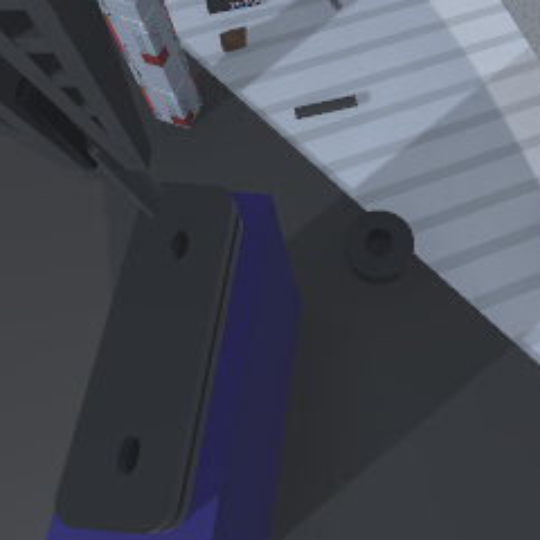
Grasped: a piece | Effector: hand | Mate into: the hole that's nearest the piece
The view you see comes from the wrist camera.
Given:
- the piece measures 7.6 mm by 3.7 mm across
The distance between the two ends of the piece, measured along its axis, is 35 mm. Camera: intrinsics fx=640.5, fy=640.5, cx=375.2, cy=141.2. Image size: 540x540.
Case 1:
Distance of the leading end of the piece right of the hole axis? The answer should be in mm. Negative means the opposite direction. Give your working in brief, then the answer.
Tip at (155, 201), hole at (180, 244)
Gap along the axis ≈ 27.4 mm
Pushed straight in, it lands at (183, 244)
Its miss has a component of 3.3 px right
Scale that way ≈ 3.69 px/mm
Offset = 3.3 / 3.69 = 0.9 mm
Answer: 0.9
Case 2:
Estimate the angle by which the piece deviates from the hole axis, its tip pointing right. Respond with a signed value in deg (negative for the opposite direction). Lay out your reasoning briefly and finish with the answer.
Tip at (155, 201)
10 mm back along its center line: (141, 185)
If it were straight, that would be at (143, 182)
The difference has a component of 1.0 px left
At about 4.54 px/mm, that's 1.0 / 4.54 = 0.2 mm
Its upper end leans asin(0.2 / 10) = 1° that way, so its tip points right
Answer: 1
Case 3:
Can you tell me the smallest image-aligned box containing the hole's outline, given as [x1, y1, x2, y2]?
[170, 229, 189, 259]
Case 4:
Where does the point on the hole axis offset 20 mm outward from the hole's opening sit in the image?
(160, 214)
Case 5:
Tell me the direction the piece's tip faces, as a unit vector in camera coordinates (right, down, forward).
[0.00, 0.43, 0.90]
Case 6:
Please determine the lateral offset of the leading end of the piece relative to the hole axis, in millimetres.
0.9 mm
